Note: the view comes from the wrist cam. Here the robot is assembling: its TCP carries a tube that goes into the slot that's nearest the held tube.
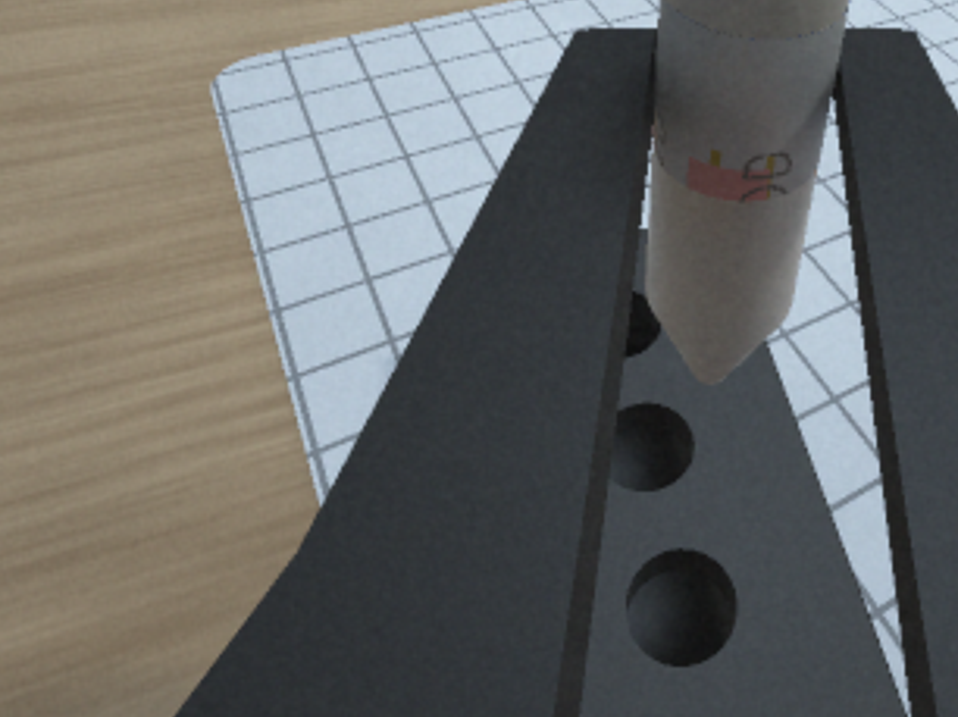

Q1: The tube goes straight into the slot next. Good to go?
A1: Yes. It's lined up and straight, so push it straight in.
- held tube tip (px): (709, 369)
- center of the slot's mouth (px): (681, 604)
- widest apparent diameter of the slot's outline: 118 px
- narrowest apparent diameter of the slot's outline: 112 px
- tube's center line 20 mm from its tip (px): (728, 214)
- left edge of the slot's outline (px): (626, 598)
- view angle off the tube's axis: 37 deg
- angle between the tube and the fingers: 90 deg
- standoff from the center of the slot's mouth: 44.7 mm
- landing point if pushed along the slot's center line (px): (681, 604)
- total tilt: 0 deg
